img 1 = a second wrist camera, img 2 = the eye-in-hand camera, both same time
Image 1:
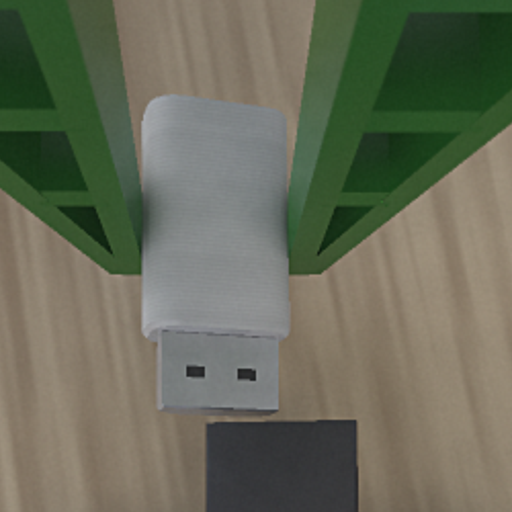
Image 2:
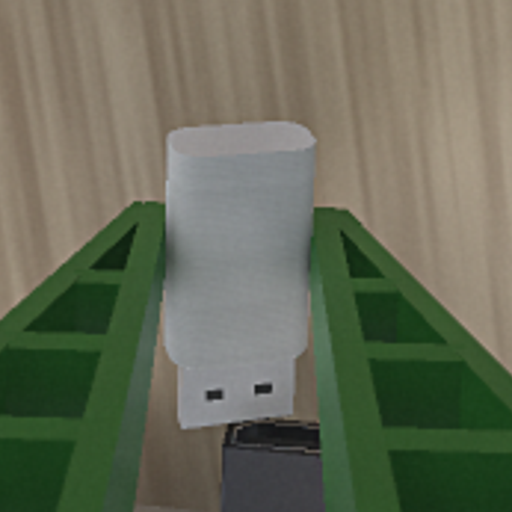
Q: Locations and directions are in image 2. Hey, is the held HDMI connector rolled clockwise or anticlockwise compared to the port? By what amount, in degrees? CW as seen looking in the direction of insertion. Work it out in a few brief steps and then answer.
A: Across its tip, its midline runs from (177, 420) to (287, 406)
Matched to the port, that would run from (177, 408) to (289, 418)
So it's rolled about 22° anticlockwise
=> 22° anticlockwise
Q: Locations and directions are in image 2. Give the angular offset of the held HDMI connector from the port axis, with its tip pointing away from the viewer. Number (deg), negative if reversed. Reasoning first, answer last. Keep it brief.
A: Tip at (233, 413)
30 mm back along its center line: (240, 186)
If it were straight, that would be at (241, 183)
The difference has a component of 3.0 px toward the viewer
At about 3.12 px/mm, that's 3.0 / 3.12 = 1.0 mm
Its back end leans asin(1.0 / 30) = 2° that way, so its tip points away from the viewer
=> 2
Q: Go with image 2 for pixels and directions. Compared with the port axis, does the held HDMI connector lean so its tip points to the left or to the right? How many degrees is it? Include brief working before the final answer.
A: Tip at (233, 413)
30 mm back along its center line: (240, 186)
If it were straight, that would be at (241, 183)
The difference has a component of 1.1 px to the left
At about 8.4 px/mm, that's 1.1 / 8.4 = 0.1 mm
Its back end leans asin(0.1 / 30) = 0° that way
=> 0°
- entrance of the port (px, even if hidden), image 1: (281, 427)
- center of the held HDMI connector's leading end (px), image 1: (216, 412)
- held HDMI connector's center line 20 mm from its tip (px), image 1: (215, 248)
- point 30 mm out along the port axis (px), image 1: (279, 181)
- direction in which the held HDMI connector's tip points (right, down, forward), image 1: [0.01, 0.99, -0.10]
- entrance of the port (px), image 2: (294, 437)
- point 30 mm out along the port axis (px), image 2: (304, 206)
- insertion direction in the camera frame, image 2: [-0.04, 0.98, 0.19]
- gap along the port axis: 2.0 mm
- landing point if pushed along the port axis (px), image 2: (232, 427)
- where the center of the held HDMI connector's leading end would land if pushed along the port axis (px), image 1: (216, 429)
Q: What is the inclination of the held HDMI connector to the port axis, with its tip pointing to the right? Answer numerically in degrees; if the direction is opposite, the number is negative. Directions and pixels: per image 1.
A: 0
